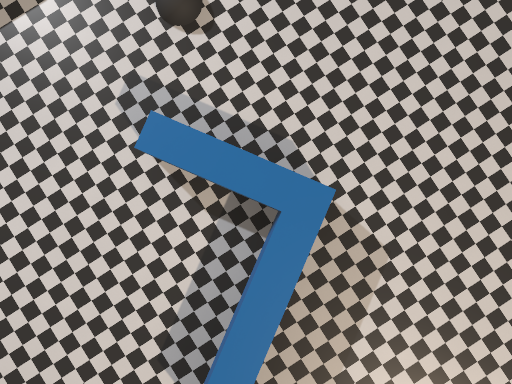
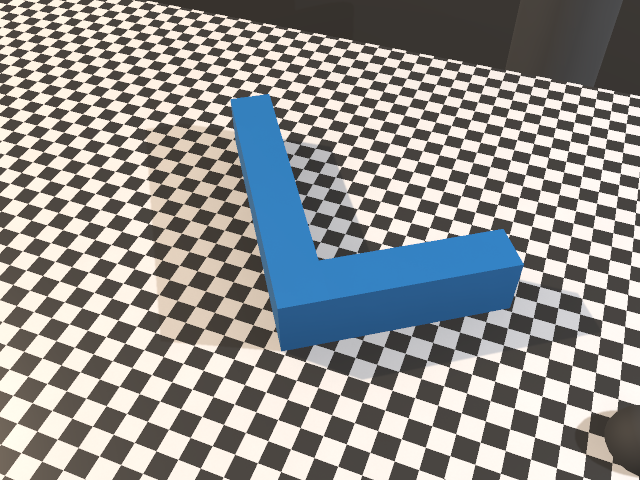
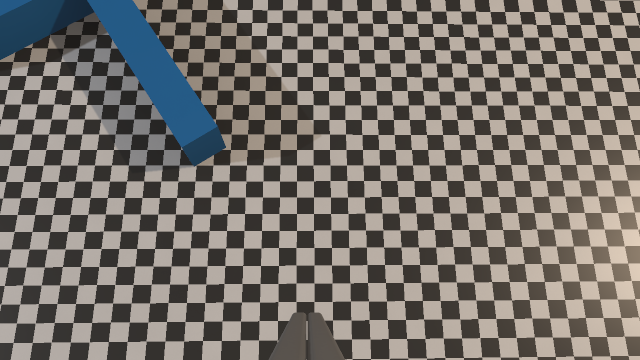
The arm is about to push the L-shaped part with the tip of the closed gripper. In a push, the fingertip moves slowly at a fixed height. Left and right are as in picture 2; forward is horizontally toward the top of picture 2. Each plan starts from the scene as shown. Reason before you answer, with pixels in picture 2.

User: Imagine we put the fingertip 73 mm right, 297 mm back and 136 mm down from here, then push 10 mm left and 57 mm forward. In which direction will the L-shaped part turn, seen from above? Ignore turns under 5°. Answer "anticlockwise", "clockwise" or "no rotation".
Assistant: Center of mass: (322, 233)
Path: (356, 367) to (331, 265)
Looking along the push, its line passes 1 mm right of the center of mass.
That leaves almost no lever to turn it.
Answer: no rotation

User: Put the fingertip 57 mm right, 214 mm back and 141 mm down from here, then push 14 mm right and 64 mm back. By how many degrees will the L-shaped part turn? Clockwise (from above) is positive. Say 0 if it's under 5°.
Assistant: Center of mass: (322, 233)
Path: (320, 233) to (352, 336)
The line of the push goes through the center of mass.
That leaves almost no lever to turn it.
Answer: 0

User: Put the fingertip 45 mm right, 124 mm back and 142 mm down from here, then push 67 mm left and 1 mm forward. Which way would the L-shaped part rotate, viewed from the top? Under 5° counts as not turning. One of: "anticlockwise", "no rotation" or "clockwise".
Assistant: Center of mass: (322, 233)
Path: (299, 129) to (189, 129)
Looking along the push, its line passes 94 mm right of the center of mass.
Pushing on the right turns it counterclockwise.
Answer: anticlockwise

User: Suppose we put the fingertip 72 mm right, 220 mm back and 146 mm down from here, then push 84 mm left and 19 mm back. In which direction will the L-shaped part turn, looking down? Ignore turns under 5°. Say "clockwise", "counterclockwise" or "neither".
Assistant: Center of mass: (322, 233)
Path: (349, 249) to (180, 278)
Looking along the push, its line passes 5 mm left of the center of mass.
Pushing on the left turns it clockwise.
Answer: clockwise

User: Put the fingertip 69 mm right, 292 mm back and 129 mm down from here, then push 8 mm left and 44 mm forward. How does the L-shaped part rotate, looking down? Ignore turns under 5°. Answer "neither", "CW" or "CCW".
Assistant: Center of mass: (322, 233)
Path: (347, 347) to (328, 269)
Looking along the push, its line passes 2 mm left of the center of mass.
That leaves almost no lever to turn it.
Answer: neither
